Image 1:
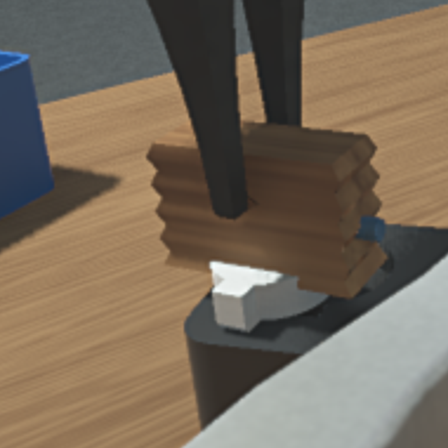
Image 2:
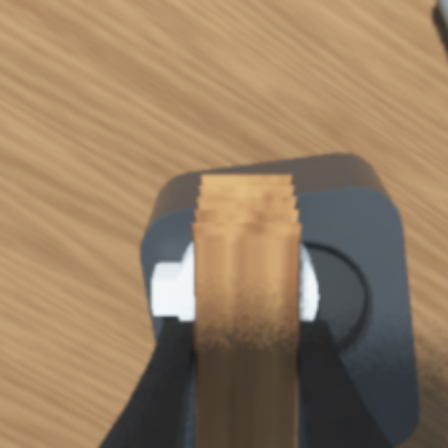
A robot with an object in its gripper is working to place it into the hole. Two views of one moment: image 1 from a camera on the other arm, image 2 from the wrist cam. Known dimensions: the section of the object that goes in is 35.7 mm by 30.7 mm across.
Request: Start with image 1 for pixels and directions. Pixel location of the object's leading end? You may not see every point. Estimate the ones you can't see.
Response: [278, 286]

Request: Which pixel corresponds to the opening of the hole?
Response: [330, 267]

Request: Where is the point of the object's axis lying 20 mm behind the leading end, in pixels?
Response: [268, 214]

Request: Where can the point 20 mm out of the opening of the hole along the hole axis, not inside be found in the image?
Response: [322, 198]

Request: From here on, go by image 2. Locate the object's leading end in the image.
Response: [246, 278]

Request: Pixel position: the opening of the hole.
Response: [301, 308]

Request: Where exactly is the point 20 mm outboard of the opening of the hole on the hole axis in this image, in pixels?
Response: [308, 351]

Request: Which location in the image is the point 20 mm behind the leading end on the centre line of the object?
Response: [246, 318]

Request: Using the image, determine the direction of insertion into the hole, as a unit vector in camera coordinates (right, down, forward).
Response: [0.00, -0.24, 0.97]

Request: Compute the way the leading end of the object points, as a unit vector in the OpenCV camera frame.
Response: [0.00, -0.24, 0.97]

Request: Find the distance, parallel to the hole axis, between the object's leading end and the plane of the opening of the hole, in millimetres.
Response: 1 mm

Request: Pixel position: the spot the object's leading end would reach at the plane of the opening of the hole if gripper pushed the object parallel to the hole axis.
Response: [246, 276]

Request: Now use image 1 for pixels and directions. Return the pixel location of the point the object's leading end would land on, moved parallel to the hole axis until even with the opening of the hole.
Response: [278, 289]

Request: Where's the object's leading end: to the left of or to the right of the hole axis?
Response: Left

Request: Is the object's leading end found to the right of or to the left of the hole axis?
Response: Left

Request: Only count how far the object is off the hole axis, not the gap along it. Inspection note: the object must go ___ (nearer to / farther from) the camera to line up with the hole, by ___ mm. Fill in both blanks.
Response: Farther from, 6 mm

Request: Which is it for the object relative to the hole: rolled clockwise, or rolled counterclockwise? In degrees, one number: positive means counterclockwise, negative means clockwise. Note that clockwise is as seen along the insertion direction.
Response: -7.9

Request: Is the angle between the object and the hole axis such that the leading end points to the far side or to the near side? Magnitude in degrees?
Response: 0.0 degrees
